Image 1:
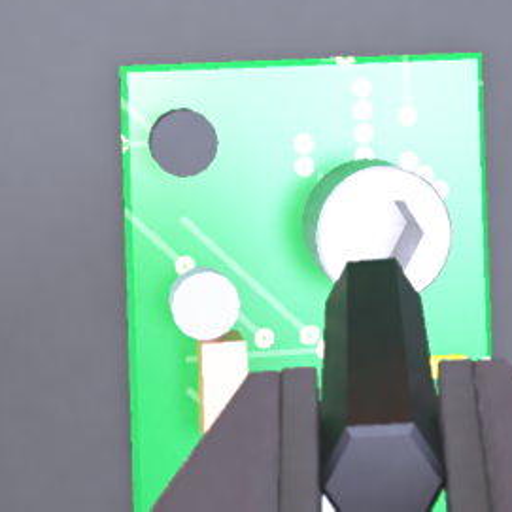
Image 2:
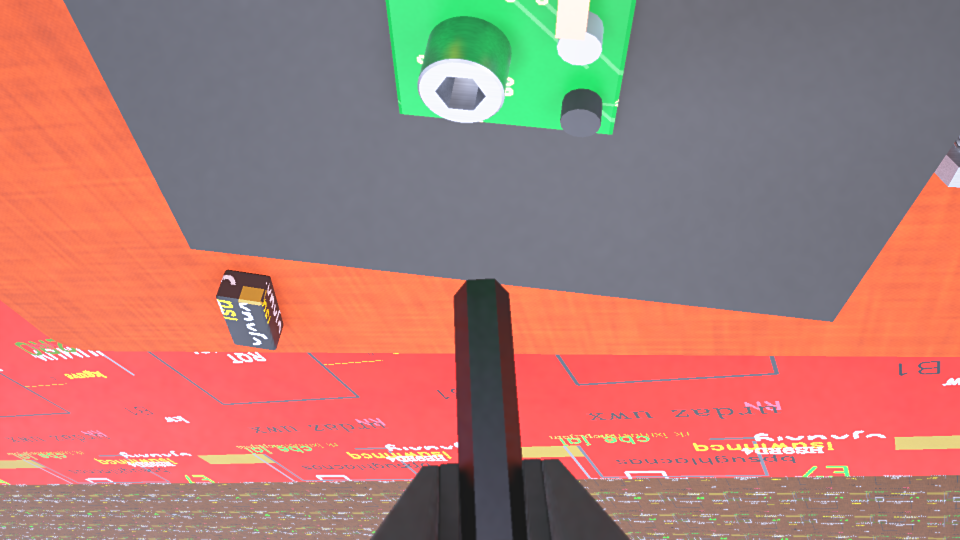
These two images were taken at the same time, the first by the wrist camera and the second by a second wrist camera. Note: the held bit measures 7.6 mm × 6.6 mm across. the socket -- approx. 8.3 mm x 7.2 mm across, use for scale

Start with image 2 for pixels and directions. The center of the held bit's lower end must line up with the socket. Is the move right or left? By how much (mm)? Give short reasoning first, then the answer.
Leading end at [481, 292], socket at [460, 93]
Gap along the axis ≈ 36.2 mm
Pushed straight in, it lands at [512, 99]
Its miss has a component of 52.2 px right
Scale that way ≈ 6.26 px/mm
Offset = 52.2 / 6.26 = 8.3 mm
So: 8.3 mm left
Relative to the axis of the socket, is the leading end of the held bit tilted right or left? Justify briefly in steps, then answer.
Leading end at [481, 292]
30 mm back along its center line: [492, 498]
If it were straight, that would be at [446, 507]
The difference has a component of 41.8 px right
At about 8.59 px/mm, that's 41.8 / 8.59 = 4.9 mm
Its back end leans asin(4.9 / 30) = 9° that way, so its leading end points left
So: Left
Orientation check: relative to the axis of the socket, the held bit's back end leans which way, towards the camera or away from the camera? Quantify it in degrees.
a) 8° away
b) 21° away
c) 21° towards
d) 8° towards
d
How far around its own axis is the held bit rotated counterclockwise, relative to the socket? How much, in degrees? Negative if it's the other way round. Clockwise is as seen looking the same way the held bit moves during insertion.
2
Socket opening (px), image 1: [385, 235]
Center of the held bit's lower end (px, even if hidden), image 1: [373, 297]
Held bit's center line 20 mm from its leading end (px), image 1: [377, 384]
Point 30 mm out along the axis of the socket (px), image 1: [457, 281]
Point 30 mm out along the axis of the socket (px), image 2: [428, 247]
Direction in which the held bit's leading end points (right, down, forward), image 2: [-0.04, -0.77, 0.64]
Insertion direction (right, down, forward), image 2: [0.14, -0.83, 0.54]
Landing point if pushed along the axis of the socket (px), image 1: [304, 238]
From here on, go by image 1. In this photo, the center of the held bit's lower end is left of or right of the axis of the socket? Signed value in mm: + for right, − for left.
-8.4
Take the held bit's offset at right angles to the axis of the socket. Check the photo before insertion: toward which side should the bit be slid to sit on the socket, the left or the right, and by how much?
The right, 8.4 mm
